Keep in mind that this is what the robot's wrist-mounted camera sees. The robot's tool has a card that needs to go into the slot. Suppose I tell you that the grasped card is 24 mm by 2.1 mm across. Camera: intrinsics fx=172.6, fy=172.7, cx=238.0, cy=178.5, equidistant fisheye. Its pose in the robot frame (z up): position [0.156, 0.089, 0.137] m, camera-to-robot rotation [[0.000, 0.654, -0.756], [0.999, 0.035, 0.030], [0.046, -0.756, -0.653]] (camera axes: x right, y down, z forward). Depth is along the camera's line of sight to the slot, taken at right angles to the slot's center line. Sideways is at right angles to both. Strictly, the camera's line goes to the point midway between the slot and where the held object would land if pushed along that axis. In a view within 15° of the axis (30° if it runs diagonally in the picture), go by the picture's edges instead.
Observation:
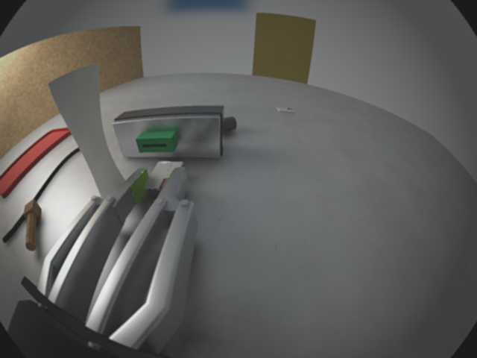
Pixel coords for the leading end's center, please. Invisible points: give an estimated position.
[170, 162]
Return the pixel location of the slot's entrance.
[154, 145]
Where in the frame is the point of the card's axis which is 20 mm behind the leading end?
[162, 178]
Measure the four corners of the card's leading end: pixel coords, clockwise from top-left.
[158, 161], [182, 161], [183, 163], [159, 163]
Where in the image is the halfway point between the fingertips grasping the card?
[162, 176]
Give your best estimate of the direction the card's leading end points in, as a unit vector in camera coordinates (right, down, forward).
[0.07, -0.69, 0.72]
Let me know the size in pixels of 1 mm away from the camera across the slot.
0.9
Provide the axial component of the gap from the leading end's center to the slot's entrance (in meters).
0.0087
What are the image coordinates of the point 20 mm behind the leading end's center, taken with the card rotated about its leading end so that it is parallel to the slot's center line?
[163, 177]
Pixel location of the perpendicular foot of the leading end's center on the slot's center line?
[150, 150]
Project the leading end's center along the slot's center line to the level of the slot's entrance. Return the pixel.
[173, 156]
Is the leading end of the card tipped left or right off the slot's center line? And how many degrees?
0.9 degrees right
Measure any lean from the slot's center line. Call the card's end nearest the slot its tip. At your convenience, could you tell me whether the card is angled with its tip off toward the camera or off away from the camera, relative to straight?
Toward
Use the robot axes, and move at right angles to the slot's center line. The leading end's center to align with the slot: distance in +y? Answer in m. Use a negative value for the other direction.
-0.0172
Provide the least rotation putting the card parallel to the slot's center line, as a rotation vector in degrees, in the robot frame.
[0, -3, 4]
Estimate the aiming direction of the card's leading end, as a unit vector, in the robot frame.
[-1.00, 0.06, 0.06]
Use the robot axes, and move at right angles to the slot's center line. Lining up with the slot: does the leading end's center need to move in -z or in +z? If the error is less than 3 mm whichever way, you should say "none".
+z
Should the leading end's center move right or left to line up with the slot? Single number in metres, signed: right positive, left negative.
-0.0211
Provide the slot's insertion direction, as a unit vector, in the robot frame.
[-1.00, 0.00, 0.00]
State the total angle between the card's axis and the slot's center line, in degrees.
4.9
